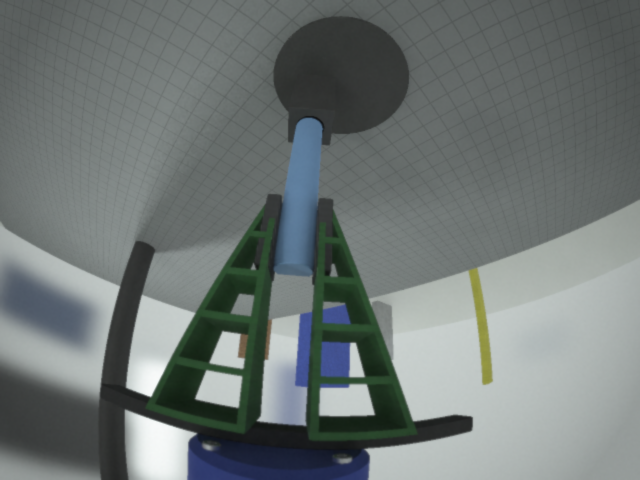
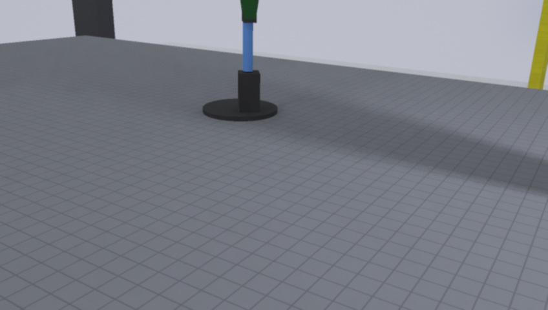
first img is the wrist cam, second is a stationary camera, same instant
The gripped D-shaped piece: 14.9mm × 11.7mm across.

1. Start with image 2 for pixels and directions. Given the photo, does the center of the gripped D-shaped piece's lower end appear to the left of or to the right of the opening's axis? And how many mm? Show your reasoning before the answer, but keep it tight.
Leading end at (248, 70), opening at (248, 71)
Gap along the axis ≈ 1.1 mm
Pushed straight in, it lands at (248, 71)
Its miss has a component of 0.0 px left
Scale that way ≈ 0.83 px/mm
Offset = 0.0 / 0.83 = 0.0 mm
Answer: 0.0 mm
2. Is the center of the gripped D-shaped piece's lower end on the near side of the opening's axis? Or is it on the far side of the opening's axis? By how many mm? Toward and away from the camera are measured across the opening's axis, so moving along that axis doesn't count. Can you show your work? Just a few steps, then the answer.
Image 2: leading end at (248, 70), opening at (248, 71)
Image 1: leading end at (309, 128), opening at (310, 127)
Let g be the gap along the axis, d the offset away from image 2's camera, and s the offset to the right in image 2
s ≈ 0.0 mm
In image 2 it looks 1.0 mm out along the axis: 0.98 g + 0.17 d = 1.0
In image 1 it looks -0.5 mm across the axis (right is positive): 1.0 d - 0.03 s = -0.5
Solving: g = 1.1 mm, d = -0.5 mm
Answer: 0.5 mm to the near side
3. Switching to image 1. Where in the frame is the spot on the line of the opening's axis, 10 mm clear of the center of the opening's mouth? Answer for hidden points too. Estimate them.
(308, 137)
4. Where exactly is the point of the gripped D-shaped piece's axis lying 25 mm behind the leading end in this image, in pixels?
(305, 156)
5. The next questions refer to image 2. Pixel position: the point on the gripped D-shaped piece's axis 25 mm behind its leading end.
(248, 49)
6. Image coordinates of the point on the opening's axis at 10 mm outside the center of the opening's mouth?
(248, 63)
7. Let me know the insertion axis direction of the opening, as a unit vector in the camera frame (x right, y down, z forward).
[-0.02, 0.94, 0.33]
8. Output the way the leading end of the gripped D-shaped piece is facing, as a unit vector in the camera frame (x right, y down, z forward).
[-0.02, 0.95, 0.33]
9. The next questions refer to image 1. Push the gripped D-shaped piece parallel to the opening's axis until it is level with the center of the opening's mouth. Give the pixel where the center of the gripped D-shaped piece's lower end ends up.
(309, 127)
